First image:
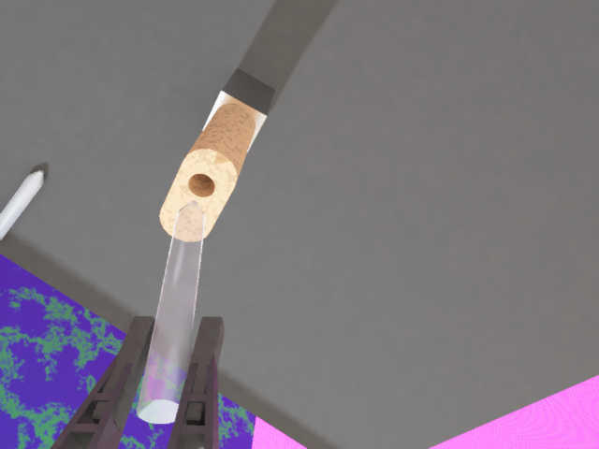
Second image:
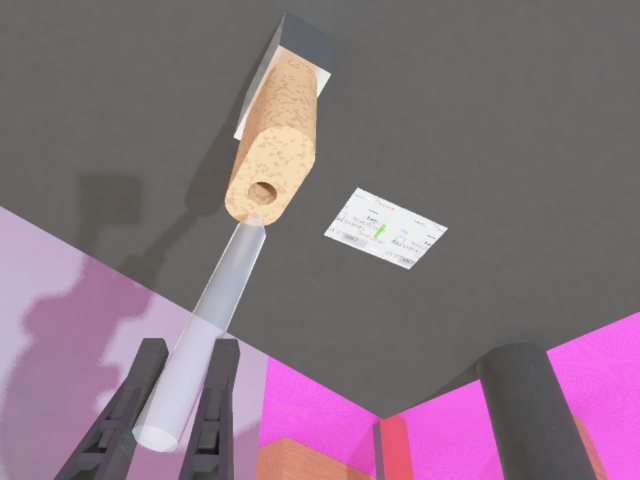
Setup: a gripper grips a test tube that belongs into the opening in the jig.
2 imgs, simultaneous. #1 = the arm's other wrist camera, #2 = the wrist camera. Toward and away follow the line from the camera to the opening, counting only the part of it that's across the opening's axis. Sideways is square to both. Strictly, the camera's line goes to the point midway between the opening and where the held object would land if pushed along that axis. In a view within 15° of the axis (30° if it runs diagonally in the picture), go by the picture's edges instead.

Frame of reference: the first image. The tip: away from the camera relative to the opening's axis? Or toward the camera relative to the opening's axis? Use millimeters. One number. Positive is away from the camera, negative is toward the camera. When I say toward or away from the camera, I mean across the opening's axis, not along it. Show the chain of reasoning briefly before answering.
The first image: tip at (193,203), opening at (201,185)
The second image: tip at (257,217), opening at (262,193)
Let g be the gap along the axis, d the offset away from the first image's camera, and s the offset to the right in the first image
s ≈ 0.2 mm
In the first image it looks 8.5 mm out along the axis: 0.52 g + 0.86 d = 8.5
In the second image it looks 10.1 mm out along the axis: 0.6 g - 0.76 d - 0.23 s = 10.1
Solving: g = 16.7 mm, d = -0.2 mm
So: -0.2
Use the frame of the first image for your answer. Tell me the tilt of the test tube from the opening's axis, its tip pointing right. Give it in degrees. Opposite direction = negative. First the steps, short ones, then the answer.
Tip at (193,203)
50 mm back along its center line: (180,283)
If it were straight, that would be at (157,274)
The difference has a component of 24.8 px right
At about 2.93 px/mm, that's 24.8 / 2.93 = 8.5 mm
Its rear end leans asin(8.5 / 50) = 10° that way, so its tip points left
So: -10
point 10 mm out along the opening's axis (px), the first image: (196,195)
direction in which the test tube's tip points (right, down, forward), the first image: [-0.10, -0.60, 0.79]
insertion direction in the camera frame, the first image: [0.04, -0.54, 0.84]
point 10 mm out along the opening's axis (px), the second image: (260,207)
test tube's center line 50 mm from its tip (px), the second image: (218,302)
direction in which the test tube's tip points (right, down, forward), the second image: [0.16, -0.60, 0.79]
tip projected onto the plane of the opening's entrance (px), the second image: (262,193)
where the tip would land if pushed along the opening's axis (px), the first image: (202,185)
